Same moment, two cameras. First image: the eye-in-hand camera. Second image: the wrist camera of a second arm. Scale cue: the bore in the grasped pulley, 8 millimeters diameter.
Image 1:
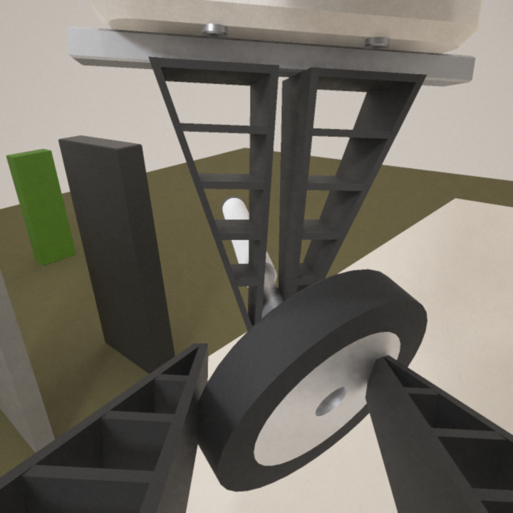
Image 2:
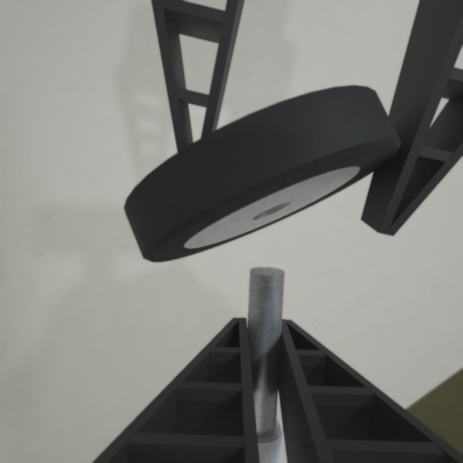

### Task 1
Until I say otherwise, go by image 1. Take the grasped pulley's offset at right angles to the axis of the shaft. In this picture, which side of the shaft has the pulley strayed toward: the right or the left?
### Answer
It has strayed toward the right.
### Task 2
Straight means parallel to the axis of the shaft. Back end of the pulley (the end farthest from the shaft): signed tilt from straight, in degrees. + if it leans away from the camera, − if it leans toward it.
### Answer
24.5°
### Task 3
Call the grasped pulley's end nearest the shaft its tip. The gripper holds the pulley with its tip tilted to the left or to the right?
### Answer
The tip is tilted to the left.
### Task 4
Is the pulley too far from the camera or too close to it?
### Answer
Too close to the camera, by 3 mm.
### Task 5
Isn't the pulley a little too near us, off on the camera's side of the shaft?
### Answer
Yes
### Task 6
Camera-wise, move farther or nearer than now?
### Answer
Farther
